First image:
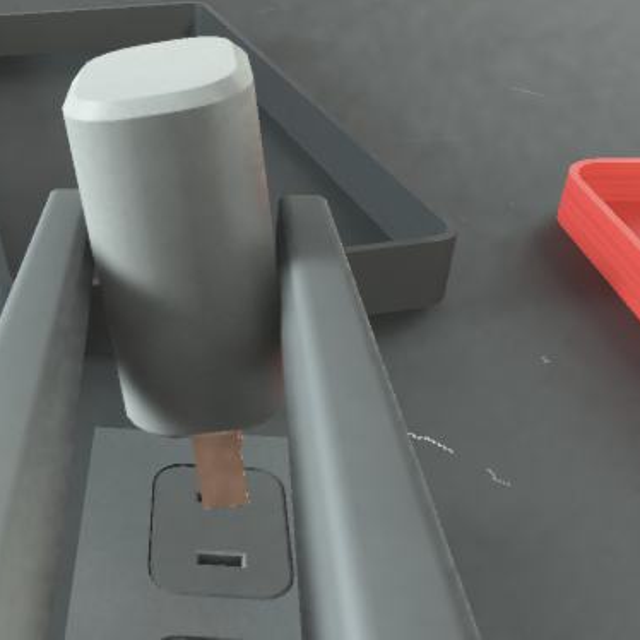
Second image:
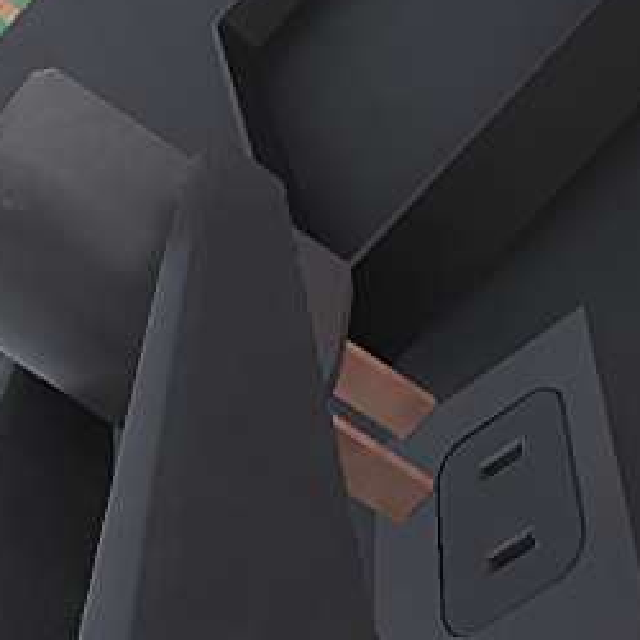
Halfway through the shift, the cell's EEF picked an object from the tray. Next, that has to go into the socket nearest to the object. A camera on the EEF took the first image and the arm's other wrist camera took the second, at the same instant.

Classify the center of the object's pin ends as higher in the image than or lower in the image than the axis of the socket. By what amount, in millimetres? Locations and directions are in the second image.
lower, 2 mm

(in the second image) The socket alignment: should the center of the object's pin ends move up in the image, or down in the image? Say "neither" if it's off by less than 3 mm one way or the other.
neither

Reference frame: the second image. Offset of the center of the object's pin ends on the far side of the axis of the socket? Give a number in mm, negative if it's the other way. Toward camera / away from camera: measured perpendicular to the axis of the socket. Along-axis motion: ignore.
-3

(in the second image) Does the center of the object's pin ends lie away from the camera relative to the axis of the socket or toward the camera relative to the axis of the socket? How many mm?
toward, 3 mm

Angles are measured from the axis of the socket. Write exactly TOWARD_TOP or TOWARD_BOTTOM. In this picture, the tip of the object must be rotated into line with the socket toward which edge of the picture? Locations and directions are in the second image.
TOWARD_BOTTOM

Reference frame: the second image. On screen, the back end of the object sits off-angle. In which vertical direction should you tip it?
Up

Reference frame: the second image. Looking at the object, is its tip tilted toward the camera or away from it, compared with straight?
toward

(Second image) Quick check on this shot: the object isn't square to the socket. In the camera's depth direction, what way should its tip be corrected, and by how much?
Away from the camera, 11°

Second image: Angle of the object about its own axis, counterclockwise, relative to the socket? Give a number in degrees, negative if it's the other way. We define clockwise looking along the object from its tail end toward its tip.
+1

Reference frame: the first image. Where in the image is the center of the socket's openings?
(219, 526)

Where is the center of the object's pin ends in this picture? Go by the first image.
(224, 475)

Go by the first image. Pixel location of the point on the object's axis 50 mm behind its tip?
(170, 156)

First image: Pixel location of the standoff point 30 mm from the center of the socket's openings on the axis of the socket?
(231, 374)

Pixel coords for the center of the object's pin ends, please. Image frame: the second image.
(420, 460)

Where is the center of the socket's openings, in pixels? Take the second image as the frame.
(504, 503)

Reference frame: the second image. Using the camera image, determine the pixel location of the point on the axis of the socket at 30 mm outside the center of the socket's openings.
(324, 354)

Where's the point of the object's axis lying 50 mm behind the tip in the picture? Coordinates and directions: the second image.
(55, 219)

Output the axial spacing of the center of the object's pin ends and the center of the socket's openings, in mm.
14 mm

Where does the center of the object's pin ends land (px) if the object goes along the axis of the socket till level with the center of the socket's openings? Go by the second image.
(506, 531)

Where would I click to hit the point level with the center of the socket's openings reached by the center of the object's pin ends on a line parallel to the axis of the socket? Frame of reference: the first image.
(218, 544)

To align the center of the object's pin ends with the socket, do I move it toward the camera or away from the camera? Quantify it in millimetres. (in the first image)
away, 4 mm
